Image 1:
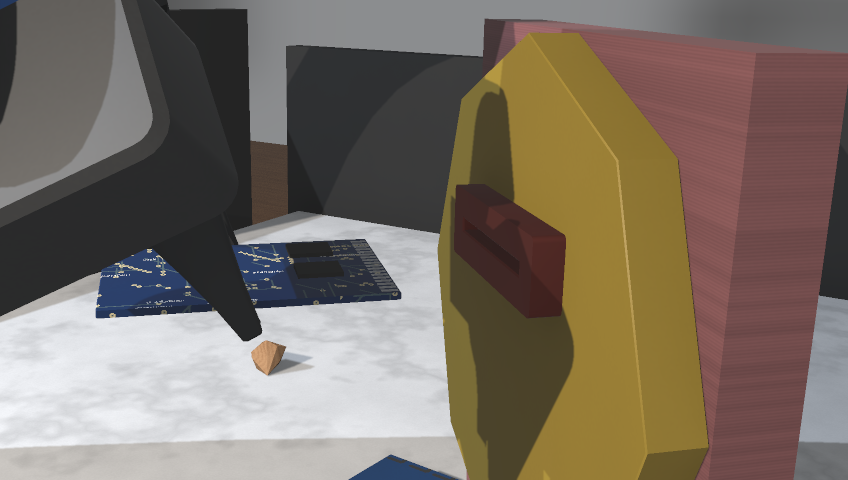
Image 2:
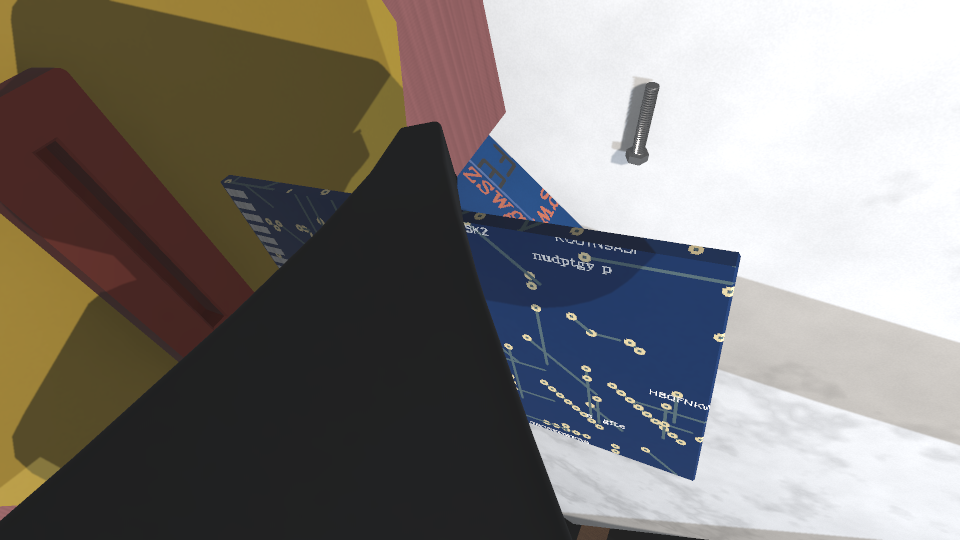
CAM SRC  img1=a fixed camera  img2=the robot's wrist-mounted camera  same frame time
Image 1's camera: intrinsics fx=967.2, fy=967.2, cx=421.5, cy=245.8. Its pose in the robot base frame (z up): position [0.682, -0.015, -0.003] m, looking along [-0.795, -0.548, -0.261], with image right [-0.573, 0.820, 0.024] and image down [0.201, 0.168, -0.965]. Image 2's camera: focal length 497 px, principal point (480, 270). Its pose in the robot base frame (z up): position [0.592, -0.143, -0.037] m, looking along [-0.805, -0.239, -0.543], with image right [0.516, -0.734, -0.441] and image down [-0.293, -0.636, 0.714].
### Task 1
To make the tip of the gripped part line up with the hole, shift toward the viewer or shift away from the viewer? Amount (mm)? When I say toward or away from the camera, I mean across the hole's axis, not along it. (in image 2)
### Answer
8.6 mm toward
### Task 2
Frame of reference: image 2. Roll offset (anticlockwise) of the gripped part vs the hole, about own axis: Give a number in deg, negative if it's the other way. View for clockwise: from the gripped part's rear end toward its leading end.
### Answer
-3
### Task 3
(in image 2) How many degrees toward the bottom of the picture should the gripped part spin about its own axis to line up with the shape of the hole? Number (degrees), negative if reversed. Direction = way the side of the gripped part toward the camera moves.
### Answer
3
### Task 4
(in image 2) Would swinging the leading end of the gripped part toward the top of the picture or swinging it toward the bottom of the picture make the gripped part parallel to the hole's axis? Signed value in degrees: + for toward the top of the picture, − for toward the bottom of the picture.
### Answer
0
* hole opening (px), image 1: (488, 244)
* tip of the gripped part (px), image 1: (382, 266)
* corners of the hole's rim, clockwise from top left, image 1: (463, 218), (518, 262), (518, 276), (462, 229)
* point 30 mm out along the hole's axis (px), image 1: (356, 250)
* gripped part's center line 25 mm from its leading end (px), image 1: (270, 272)
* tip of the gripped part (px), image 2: (290, 278)
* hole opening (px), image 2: (148, 249)
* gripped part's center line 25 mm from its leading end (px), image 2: (422, 315)
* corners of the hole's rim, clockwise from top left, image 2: (36, 153), (56, 140), (225, 316), (214, 328)
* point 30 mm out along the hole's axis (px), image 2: (275, 288)
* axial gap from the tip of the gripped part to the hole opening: 22.8 mm
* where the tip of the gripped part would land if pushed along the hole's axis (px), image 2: (201, 253)
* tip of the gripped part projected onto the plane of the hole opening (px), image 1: (478, 261)
